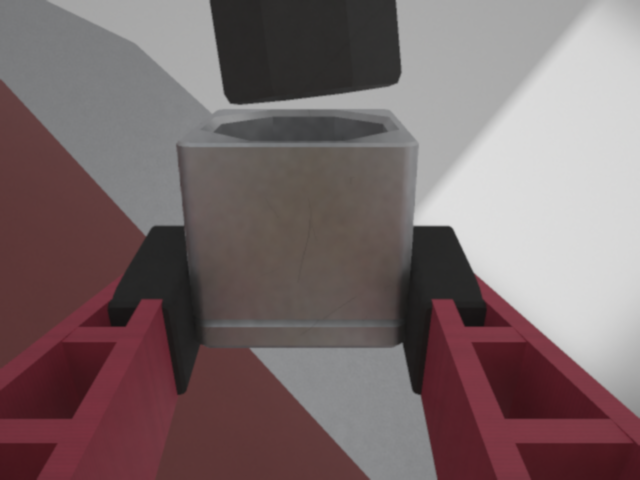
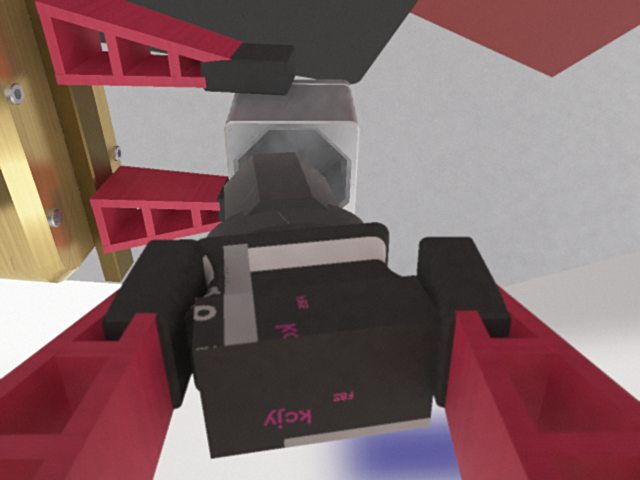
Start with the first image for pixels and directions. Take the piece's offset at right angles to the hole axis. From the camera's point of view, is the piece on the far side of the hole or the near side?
The near side
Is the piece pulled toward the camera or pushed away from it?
pulled
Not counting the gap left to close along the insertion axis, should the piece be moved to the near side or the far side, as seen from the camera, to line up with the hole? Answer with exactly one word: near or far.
far
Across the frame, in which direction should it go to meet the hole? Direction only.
left
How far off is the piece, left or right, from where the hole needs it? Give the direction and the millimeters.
1.8 mm right
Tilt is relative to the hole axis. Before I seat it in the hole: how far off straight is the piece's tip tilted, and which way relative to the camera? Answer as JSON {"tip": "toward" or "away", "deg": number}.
{"tip": "toward", "deg": 8.4}
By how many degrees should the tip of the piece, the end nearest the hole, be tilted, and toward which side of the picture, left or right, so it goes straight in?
6.6° to the left
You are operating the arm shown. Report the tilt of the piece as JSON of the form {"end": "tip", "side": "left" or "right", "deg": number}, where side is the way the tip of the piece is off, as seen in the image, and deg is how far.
{"end": "tip", "side": "right", "deg": 6.6}
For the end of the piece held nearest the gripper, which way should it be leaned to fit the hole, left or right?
right
